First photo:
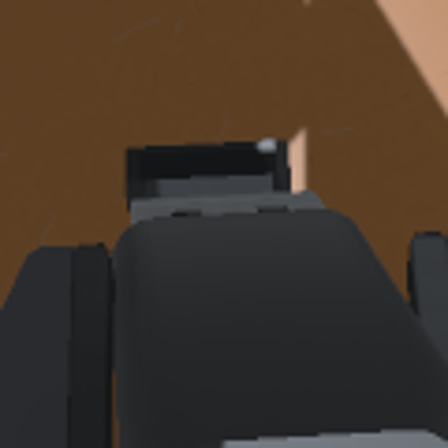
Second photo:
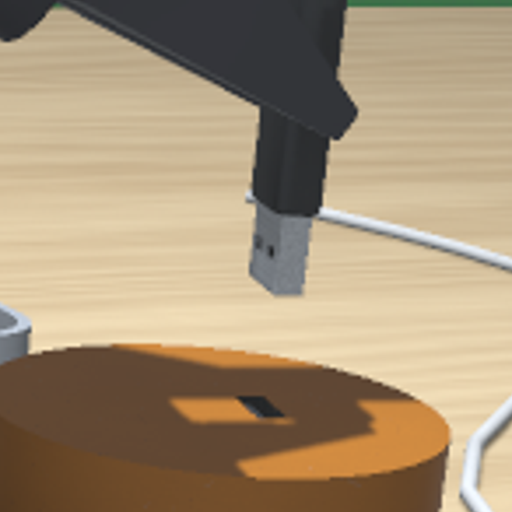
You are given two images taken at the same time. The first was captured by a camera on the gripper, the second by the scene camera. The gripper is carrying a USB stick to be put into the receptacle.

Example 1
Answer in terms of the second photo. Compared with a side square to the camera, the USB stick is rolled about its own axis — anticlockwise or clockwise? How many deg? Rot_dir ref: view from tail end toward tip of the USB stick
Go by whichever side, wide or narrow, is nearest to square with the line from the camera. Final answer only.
Anticlockwise, 20.0 deg
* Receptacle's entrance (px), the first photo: (208,176)
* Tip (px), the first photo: (224,230)
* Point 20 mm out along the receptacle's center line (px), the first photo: (226,235)
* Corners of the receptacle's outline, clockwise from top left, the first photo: (124,147), (289,139), (291,204), (126,213)
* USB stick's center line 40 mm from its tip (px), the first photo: (289,428)
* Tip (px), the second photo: (275,286)
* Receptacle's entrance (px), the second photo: (261,407)
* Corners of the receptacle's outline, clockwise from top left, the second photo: (233,395), (263,396), (289,419), (258,419)
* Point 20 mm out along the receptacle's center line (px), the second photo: (276,275)
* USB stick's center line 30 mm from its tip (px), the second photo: (300,81)
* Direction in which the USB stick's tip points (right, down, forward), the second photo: [-0.07, 0.94, 0.34]
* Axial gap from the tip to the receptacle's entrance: 18.3 mm
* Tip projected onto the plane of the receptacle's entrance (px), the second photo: (260,407)
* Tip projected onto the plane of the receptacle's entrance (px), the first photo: (207,176)
